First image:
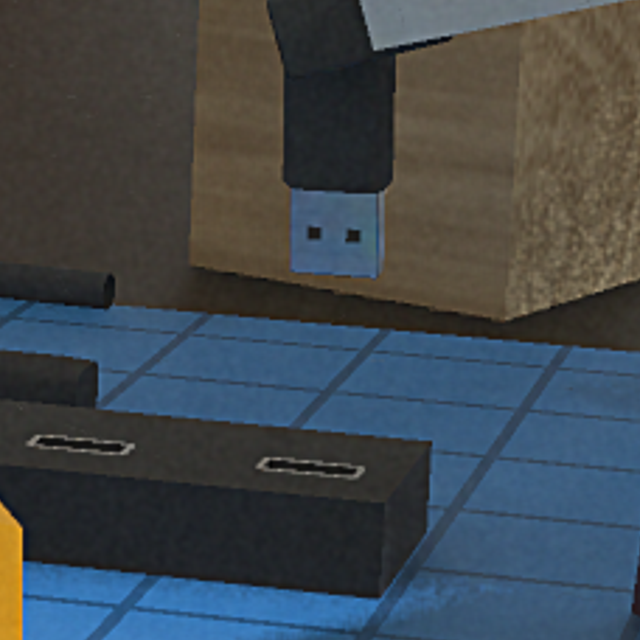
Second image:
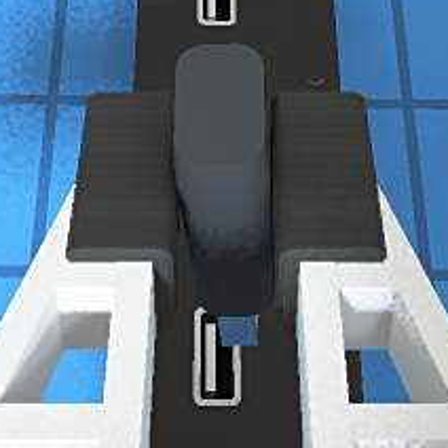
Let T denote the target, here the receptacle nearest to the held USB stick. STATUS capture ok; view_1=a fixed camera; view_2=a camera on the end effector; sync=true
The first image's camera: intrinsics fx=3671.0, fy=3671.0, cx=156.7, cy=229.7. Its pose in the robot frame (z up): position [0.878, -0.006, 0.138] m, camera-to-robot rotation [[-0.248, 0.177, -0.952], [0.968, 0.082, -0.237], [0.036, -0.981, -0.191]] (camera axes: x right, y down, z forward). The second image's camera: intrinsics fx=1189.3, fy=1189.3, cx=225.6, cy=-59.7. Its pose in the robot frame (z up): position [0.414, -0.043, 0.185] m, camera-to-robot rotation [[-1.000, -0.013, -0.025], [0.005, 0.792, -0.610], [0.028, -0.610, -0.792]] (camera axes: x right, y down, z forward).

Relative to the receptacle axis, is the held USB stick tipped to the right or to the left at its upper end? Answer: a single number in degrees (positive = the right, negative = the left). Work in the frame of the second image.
-4.4
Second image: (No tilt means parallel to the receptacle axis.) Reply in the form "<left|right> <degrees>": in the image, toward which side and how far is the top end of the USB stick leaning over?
left 4.4
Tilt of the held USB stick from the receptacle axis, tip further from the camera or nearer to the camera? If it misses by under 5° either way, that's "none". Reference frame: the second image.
none
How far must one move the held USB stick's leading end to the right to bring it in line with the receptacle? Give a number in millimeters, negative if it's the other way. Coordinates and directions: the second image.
-2.4
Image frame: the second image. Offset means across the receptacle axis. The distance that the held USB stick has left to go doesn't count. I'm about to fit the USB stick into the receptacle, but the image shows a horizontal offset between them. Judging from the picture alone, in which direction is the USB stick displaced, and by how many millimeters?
Right, 2.4 mm.
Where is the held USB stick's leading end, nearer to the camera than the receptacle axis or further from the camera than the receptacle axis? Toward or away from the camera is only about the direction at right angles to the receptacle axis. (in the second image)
Nearer
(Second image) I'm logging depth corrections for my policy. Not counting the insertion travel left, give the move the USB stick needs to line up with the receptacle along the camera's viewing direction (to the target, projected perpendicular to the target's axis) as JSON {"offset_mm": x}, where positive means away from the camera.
{"offset_mm": 1.6}
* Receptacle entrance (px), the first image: [310, 468]
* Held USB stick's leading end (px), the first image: [336, 271]
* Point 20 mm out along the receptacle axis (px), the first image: [317, 322]
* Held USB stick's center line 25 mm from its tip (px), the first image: [339, 88]
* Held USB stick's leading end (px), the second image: [239, 298]
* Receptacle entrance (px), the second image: [217, 355]
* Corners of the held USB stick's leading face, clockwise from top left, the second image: [221, 253], [256, 253], [258, 346], [221, 346]
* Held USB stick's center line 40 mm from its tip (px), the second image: [223, 143]
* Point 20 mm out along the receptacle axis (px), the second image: [220, 304]
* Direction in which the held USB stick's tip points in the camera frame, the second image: [0.05, 0.62, 0.78]
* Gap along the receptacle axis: 26.6 mm
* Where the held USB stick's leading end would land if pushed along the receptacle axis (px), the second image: [232, 368]
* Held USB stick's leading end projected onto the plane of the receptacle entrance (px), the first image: [327, 465]
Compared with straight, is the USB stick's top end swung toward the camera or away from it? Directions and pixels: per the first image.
The top end is swung toward the camera.
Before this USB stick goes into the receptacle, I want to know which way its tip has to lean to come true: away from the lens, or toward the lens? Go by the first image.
Toward the lens
